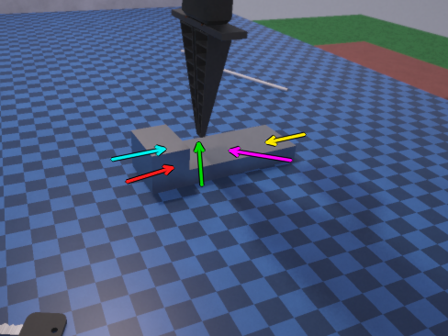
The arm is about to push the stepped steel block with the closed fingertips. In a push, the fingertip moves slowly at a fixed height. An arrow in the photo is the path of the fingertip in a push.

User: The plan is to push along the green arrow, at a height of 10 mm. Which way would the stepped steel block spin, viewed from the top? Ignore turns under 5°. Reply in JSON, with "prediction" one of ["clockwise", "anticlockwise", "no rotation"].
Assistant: {"prediction": "clockwise"}
